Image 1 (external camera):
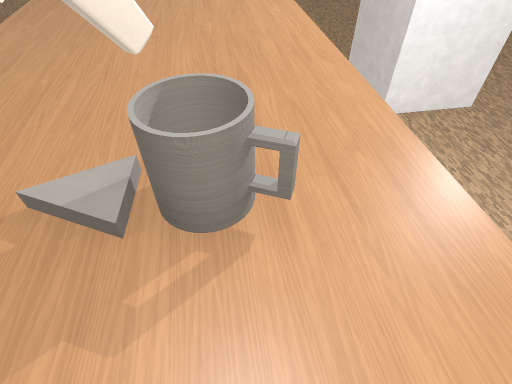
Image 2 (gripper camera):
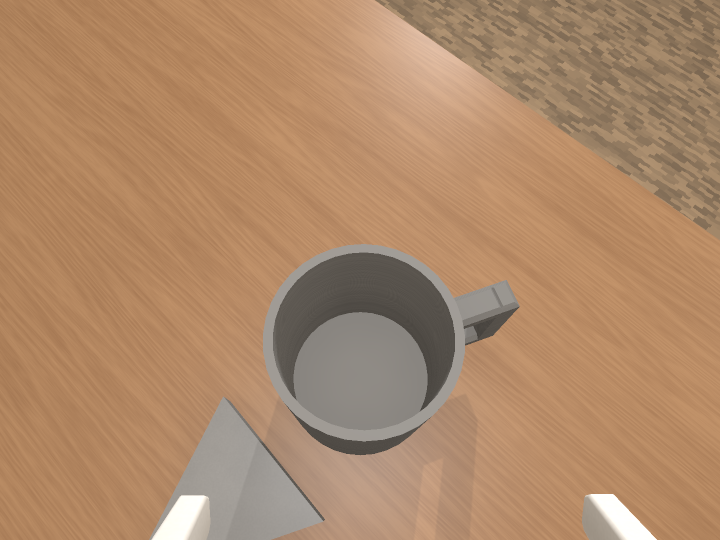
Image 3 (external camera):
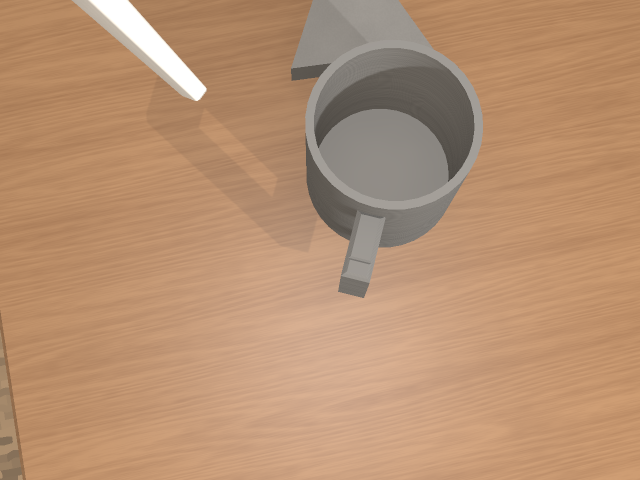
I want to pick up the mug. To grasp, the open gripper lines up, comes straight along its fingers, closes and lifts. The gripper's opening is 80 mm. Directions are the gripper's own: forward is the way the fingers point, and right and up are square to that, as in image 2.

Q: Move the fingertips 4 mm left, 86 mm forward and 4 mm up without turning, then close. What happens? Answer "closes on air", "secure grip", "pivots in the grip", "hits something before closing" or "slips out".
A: secure grip

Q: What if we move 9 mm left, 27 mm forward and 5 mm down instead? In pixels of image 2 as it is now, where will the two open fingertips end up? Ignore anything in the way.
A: (202, 461) and (503, 461)

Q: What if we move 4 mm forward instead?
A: (215, 497) and (574, 496)

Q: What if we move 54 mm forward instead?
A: (255, 396) and (509, 396)

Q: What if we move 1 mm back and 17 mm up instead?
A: (204, 442) and (592, 441)

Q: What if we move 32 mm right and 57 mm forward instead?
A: (358, 392) and (606, 392)

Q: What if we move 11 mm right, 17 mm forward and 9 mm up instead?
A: (270, 432) and (599, 431)

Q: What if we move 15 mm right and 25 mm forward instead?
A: (292, 447) and (598, 446)
